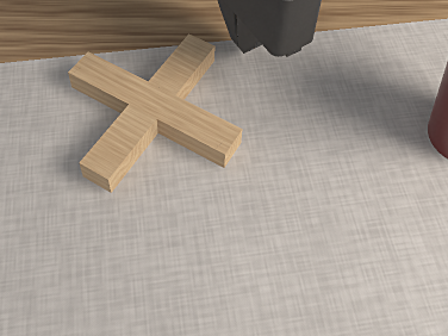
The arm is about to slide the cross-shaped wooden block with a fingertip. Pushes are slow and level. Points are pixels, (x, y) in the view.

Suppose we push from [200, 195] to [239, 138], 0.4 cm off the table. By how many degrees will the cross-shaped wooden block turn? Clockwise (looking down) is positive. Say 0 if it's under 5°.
-26
